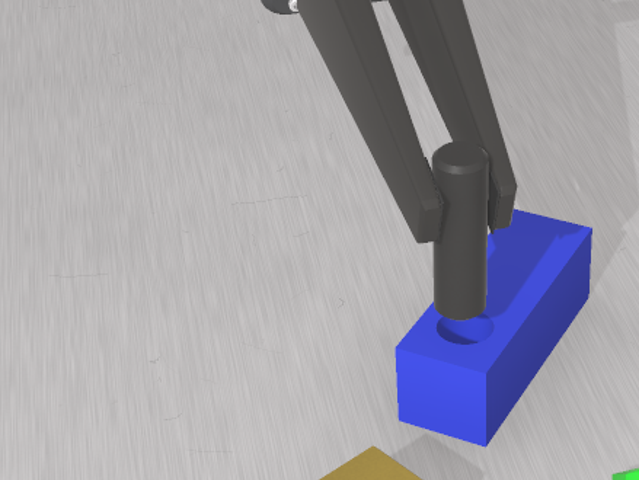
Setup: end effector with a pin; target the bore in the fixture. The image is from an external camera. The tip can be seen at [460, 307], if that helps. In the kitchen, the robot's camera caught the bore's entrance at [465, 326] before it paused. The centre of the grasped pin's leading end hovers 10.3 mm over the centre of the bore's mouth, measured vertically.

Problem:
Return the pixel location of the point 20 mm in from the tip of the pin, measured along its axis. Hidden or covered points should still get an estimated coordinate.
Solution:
[460, 244]

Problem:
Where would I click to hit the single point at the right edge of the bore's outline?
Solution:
[494, 326]

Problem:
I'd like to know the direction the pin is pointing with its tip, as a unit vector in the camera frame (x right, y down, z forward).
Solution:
[-0.01, 0.76, 0.65]

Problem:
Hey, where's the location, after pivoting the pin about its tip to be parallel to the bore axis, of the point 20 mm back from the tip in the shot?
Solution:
[459, 242]

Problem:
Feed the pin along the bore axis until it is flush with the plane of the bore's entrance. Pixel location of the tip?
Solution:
[460, 338]

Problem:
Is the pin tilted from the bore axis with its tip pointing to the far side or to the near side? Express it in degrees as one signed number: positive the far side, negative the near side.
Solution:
3

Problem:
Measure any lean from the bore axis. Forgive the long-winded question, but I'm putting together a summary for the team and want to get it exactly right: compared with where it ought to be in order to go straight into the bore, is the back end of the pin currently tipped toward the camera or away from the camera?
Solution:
Toward

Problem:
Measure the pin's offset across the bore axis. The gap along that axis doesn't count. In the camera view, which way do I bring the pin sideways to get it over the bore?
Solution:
To the right

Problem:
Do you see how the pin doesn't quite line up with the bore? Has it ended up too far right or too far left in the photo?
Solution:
It's ended up too far left.

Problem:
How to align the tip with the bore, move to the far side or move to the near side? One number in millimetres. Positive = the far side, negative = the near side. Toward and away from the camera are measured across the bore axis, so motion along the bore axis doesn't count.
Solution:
5

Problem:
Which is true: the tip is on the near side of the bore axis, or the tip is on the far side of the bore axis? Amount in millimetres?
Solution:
Near side, 5 mm

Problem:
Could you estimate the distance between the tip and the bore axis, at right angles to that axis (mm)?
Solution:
5 mm
